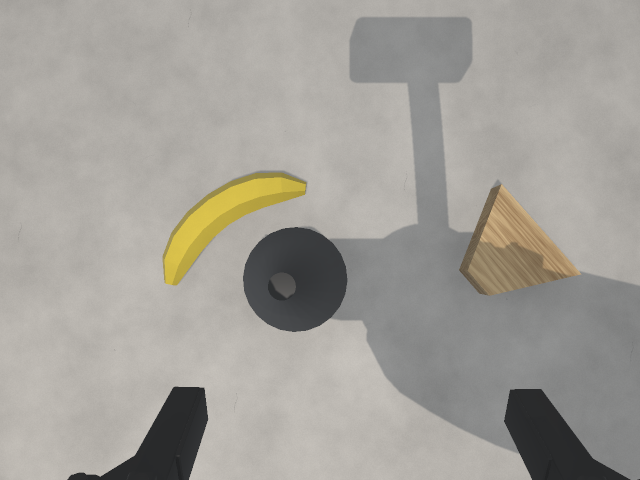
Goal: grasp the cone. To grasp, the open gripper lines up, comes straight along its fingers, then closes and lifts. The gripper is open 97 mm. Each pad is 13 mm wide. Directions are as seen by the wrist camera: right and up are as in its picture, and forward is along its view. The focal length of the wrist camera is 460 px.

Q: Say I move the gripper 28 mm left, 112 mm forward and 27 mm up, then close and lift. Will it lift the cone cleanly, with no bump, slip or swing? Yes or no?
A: Yes

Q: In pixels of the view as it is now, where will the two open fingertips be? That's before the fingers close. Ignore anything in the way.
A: (205, 285) and (376, 285)

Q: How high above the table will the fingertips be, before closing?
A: 95 mm
